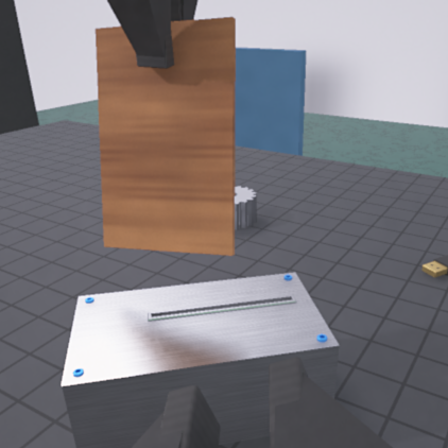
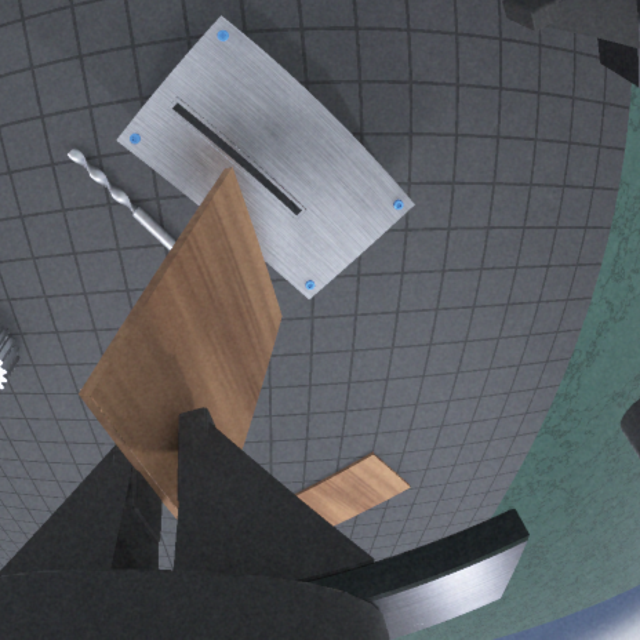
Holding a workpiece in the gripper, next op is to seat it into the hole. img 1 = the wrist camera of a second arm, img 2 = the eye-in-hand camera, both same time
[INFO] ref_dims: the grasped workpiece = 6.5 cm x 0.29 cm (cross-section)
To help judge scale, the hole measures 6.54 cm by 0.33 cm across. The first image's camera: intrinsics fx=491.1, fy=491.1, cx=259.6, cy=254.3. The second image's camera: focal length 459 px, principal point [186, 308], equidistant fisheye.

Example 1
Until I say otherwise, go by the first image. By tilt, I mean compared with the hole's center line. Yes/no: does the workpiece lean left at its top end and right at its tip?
no
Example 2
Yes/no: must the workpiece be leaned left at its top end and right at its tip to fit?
yes
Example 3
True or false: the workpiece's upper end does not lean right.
false
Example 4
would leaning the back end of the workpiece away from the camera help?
no
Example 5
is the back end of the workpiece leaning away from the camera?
yes
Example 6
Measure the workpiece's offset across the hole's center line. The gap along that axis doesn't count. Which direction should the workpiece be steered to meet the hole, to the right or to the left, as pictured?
It should be steered to the right.
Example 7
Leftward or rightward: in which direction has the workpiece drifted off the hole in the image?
Leftward
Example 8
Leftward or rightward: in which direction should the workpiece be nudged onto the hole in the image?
Rightward
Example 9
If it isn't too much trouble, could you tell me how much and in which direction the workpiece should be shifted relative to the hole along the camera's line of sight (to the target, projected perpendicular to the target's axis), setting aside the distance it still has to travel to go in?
14.7 mm toward the camera
